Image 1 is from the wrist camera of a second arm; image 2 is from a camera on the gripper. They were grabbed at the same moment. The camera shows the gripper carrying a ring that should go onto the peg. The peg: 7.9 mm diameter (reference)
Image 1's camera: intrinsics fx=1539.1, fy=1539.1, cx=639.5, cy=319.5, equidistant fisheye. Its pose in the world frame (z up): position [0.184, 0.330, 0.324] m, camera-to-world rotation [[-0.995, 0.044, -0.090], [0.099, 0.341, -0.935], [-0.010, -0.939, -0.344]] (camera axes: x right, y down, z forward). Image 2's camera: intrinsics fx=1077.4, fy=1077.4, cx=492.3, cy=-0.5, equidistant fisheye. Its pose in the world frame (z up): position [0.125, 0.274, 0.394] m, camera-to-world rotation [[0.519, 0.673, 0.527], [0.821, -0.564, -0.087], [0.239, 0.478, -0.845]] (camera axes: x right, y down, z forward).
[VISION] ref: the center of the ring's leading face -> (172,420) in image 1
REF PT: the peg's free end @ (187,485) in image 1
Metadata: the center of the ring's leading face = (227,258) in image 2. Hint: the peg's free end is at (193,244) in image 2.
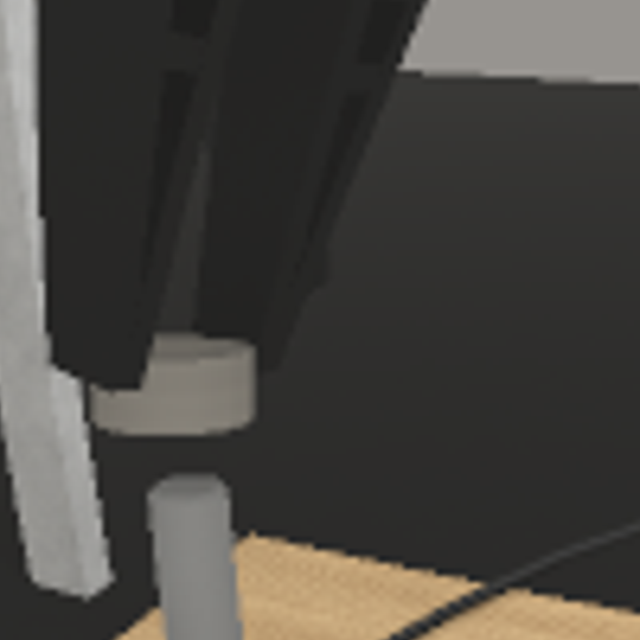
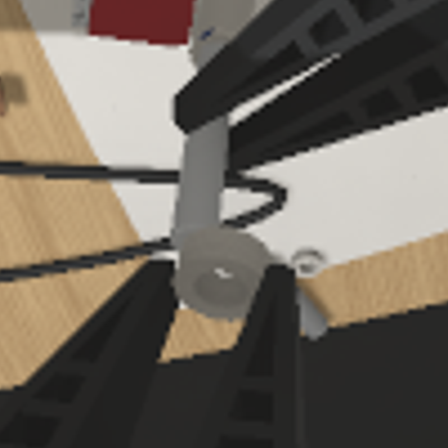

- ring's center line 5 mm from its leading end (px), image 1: (171,364)
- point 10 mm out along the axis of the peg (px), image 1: (177,386)
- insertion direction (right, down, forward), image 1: [0.02, 0.98, 0.21]
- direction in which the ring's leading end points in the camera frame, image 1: [-0.03, 0.99, 0.13]
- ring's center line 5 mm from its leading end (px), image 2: (222,282)
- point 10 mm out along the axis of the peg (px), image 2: (188,290)
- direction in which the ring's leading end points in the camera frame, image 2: [-0.02, -0.55, 0.84]
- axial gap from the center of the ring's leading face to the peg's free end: 9.2 mm
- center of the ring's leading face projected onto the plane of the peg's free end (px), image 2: (231,216)
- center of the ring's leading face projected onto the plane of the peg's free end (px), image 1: (182,517)
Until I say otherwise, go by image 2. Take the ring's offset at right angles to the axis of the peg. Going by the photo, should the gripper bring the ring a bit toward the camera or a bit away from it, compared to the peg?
A bit away from the camera, 7.6 mm.
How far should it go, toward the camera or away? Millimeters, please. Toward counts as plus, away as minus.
-7.6 mm
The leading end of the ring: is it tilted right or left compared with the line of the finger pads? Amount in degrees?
3° left
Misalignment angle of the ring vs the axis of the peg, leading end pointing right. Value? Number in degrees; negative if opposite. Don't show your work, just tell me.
+5
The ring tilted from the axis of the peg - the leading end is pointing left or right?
right
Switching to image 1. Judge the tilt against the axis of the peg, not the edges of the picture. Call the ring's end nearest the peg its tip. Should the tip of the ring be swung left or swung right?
It should be swung right.
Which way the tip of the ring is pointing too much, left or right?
It points too much to the left.
